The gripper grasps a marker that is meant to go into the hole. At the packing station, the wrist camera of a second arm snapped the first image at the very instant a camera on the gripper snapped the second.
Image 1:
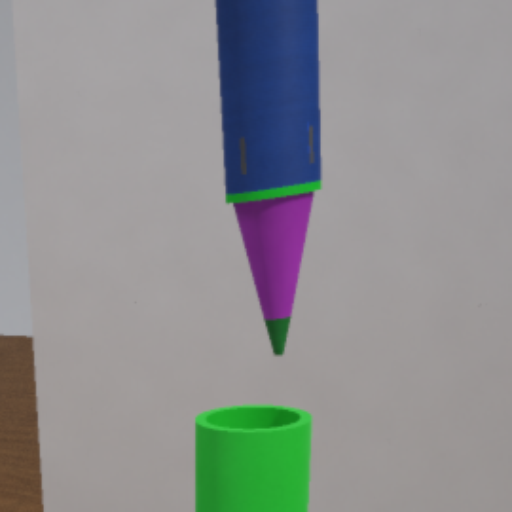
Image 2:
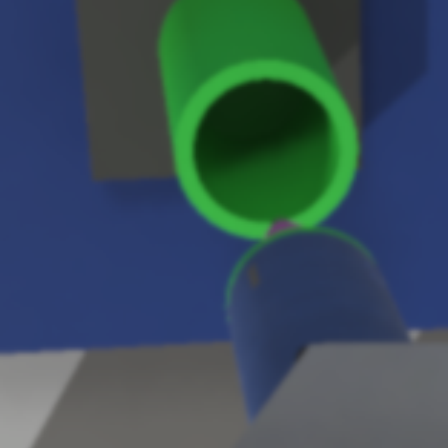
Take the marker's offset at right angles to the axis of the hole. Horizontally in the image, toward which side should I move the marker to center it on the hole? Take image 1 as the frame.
The left.
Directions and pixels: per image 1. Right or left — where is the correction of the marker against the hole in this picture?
Left
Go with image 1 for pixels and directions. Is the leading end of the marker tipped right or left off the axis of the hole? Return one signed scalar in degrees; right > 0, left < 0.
4
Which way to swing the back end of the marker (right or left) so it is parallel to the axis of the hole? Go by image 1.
Right
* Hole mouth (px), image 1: [252, 417]
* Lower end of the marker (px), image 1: [278, 354]
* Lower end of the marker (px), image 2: [279, 223]
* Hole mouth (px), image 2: [266, 151]
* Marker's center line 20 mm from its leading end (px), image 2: [296, 273]
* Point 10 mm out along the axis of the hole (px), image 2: [274, 177]
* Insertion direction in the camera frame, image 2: [-0.17, -0.52, 0.84]
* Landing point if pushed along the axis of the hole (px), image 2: [270, 189]
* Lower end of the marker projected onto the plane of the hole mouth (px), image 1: [277, 416]
